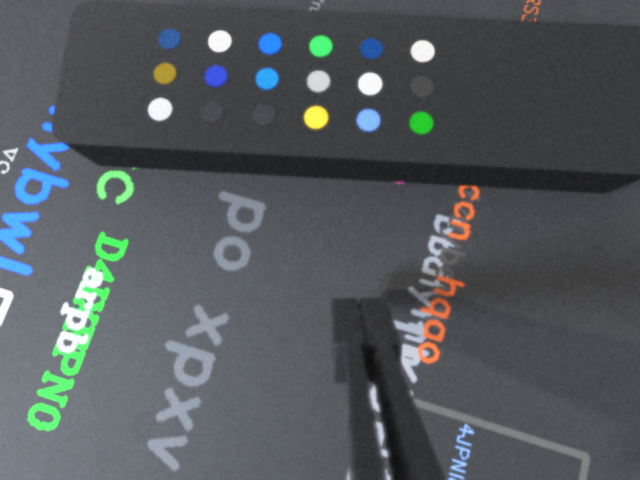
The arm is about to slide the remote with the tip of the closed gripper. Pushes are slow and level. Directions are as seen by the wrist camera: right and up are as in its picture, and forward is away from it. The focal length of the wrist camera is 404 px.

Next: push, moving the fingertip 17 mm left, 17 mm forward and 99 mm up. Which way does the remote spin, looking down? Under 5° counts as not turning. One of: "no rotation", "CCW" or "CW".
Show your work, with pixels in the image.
The push goes from (358, 314) to (302, 8).
In the image, it goes mostly up.
The center of mass is at (354, 99). Projected to the push's height, it's at (356, 91).
The push's line passes left of the center of mass.
Pushing up, left of the center of mass, turns it clockwise.
Answer: CW

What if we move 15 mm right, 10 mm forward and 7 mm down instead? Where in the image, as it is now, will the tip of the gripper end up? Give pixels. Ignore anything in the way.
(403, 331)
